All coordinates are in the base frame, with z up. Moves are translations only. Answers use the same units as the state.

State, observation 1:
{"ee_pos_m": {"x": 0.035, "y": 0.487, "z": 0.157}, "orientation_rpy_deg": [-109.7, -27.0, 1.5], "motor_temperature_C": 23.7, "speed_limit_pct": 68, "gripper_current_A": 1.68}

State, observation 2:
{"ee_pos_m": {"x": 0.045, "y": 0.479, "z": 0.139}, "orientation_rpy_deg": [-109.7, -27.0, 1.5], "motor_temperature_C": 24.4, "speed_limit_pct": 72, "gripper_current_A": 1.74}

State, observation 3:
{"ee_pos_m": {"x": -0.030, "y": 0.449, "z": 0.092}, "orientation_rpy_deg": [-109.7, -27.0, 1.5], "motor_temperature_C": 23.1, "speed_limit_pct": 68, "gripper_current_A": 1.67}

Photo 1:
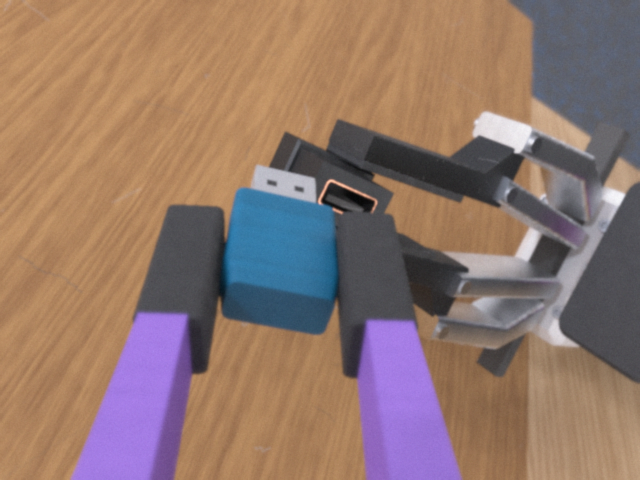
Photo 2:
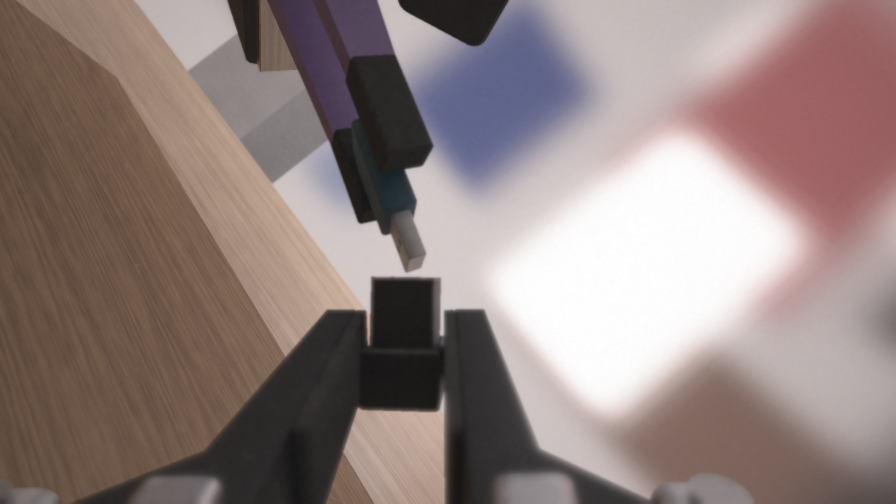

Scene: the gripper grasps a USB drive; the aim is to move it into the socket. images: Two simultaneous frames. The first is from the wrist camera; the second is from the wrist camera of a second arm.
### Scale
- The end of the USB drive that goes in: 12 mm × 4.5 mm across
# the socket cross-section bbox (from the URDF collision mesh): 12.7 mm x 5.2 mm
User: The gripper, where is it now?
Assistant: {"x": -0.030, "y": 0.449, "z": 0.092}

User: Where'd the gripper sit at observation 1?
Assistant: {"x": 0.035, "y": 0.487, "z": 0.157}
